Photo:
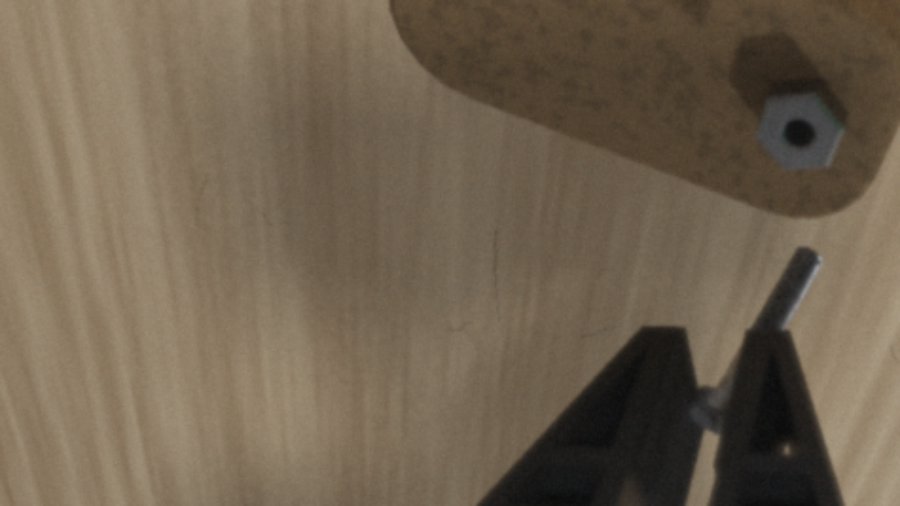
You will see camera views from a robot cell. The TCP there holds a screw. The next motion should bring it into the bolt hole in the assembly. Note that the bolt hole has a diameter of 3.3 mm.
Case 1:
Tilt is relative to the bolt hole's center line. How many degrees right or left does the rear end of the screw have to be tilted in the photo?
14° right.
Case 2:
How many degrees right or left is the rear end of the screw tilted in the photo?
14° left.
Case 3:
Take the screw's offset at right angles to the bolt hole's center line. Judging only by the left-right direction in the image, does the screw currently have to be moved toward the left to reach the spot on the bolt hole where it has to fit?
Yes
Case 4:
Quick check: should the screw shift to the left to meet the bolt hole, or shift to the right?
It should shift to the left.
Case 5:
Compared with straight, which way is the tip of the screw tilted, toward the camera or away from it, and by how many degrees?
Toward the camera, 22°
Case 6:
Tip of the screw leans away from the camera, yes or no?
No
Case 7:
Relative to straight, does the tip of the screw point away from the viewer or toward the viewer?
toward
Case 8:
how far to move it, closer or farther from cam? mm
closer, 6.7 mm
